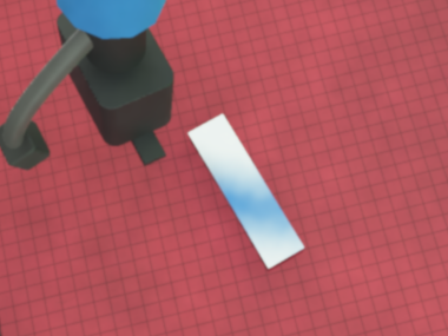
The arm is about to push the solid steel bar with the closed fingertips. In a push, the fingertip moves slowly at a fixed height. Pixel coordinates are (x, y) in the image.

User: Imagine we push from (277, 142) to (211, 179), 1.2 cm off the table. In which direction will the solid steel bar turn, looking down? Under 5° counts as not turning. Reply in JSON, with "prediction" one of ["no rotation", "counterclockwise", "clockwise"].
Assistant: {"prediction": "counterclockwise"}
